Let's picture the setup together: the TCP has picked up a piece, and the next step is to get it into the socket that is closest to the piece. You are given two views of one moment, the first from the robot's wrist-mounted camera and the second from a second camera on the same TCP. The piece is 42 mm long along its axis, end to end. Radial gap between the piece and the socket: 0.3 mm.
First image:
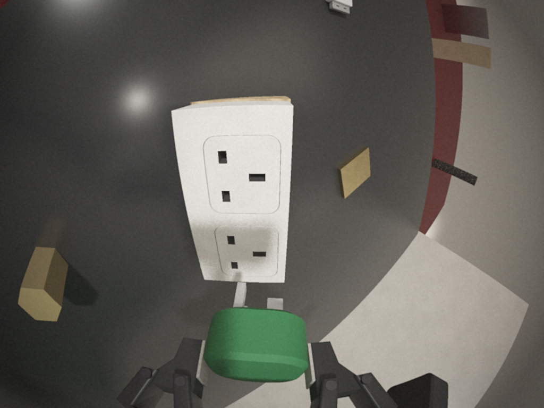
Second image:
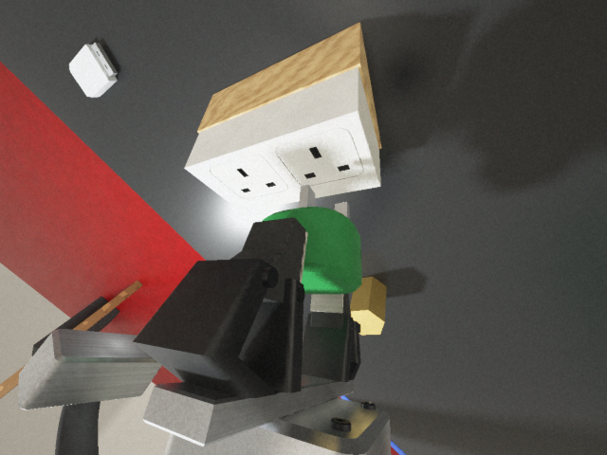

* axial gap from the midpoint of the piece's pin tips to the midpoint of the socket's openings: 32 mm
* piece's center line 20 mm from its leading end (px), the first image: [258, 331]
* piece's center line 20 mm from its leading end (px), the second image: [311, 235]
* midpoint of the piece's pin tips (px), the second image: [314, 197]
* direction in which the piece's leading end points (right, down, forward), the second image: [0.08, -0.90, 0.43]
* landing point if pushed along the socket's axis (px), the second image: [319, 148]
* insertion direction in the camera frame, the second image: [0.11, -0.89, 0.45]
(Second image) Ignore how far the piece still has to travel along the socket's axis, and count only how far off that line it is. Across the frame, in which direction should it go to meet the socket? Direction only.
right
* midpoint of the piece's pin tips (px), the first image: [261, 299]
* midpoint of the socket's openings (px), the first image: [247, 253]
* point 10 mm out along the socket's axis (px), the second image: [319, 175]
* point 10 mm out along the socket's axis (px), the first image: [246, 265]
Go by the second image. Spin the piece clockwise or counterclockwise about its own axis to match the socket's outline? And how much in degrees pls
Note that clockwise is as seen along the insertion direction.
2° counterclockwise
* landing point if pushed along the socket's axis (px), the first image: [263, 257]
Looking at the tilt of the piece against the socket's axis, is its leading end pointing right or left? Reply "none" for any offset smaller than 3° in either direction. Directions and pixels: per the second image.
none
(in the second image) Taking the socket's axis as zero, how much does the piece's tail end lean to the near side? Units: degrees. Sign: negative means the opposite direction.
-1
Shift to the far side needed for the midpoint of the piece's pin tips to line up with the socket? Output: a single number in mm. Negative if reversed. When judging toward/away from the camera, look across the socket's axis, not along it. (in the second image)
10
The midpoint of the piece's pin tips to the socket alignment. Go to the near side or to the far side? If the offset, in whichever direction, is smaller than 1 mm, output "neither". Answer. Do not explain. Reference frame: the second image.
far side
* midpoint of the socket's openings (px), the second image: [320, 161]
